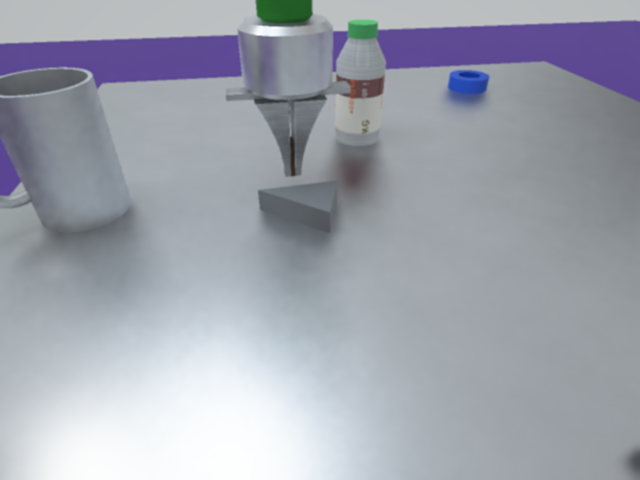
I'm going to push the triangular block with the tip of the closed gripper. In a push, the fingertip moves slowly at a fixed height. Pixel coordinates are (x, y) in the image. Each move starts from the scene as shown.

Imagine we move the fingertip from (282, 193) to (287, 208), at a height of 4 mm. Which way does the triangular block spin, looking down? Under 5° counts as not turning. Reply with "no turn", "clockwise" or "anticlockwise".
anticlockwise

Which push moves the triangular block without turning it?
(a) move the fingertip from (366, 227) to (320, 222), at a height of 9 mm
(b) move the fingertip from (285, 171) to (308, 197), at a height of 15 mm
(b)

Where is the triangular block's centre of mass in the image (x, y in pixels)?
(308, 203)

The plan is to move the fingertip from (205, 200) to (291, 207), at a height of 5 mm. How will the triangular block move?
It slides along with almost no turn.

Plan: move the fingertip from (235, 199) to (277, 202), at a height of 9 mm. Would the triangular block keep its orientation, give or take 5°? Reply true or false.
true
